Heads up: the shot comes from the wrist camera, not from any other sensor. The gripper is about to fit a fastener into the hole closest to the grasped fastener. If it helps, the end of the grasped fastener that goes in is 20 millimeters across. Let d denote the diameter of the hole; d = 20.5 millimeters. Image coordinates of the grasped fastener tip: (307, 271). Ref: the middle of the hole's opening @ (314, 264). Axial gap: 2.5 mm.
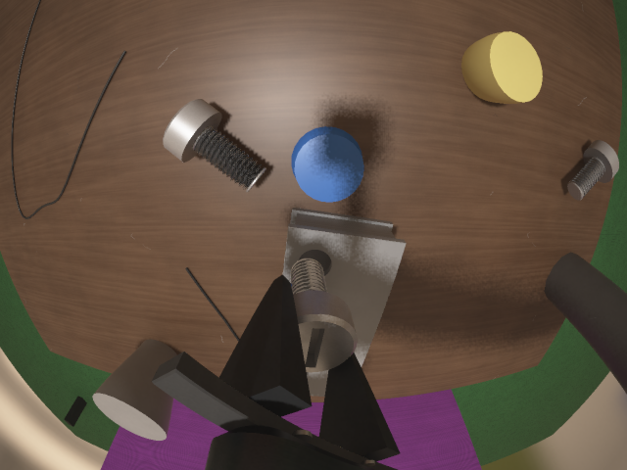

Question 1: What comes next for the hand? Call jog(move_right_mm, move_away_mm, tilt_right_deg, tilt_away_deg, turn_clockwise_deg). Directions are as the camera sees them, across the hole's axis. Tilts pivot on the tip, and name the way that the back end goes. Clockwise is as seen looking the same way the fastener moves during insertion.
jog(4.7, -3.3, -4, -2, 0)
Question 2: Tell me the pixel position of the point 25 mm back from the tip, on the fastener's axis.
(309, 296)
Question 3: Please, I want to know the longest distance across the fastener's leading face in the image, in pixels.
30
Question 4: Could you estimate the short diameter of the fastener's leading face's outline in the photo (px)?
25
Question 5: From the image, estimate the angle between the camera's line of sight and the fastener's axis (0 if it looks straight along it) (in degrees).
33
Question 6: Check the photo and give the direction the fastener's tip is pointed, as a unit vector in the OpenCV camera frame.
[-0.07, -0.43, 0.90]
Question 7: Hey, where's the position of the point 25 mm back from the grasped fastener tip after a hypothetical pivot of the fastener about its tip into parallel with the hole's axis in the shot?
(306, 295)
